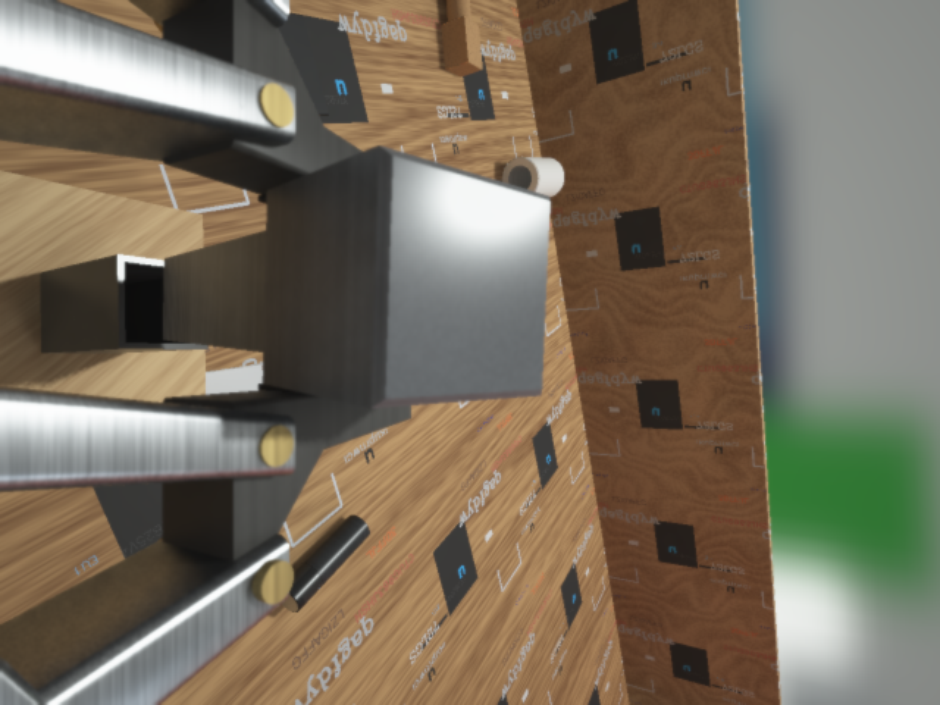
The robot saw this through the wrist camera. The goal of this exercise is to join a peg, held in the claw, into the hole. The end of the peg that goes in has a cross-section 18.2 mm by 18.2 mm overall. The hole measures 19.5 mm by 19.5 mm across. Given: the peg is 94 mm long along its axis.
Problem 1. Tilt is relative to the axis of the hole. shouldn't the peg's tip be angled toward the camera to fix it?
yes
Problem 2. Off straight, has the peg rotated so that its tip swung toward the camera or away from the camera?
Away from the camera
